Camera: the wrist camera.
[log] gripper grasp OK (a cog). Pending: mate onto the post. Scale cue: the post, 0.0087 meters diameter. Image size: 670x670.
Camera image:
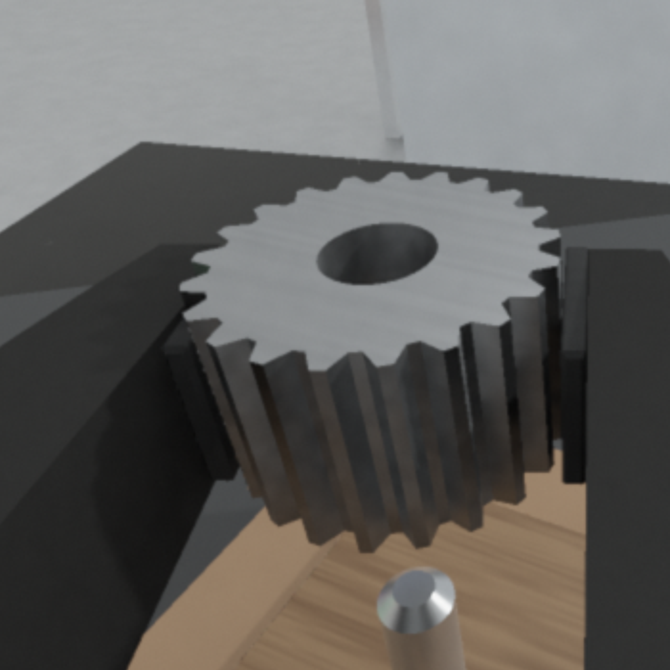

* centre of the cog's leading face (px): (410, 421)
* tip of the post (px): (413, 588)
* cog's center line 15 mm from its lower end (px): (387, 298)
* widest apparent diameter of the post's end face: 45 px
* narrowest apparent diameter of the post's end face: 35 px
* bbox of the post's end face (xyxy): [392, 570, 435, 607]
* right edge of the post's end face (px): (435, 582)
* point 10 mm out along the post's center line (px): (402, 529)
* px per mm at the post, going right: 9.3
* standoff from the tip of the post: 22.5 mm
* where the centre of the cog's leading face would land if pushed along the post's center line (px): (434, 564)
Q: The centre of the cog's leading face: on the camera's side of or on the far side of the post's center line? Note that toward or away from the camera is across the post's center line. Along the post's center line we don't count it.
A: far side
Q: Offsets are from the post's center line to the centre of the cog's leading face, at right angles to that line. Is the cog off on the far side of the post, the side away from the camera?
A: Yes
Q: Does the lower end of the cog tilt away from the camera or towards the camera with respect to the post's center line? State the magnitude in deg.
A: towards, 0.5 degrees
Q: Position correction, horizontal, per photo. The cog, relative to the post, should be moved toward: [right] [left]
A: Left
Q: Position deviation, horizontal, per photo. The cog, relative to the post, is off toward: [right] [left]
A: Right
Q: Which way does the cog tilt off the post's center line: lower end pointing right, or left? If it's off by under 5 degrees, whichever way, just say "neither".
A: neither
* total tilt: 1.2 degrees
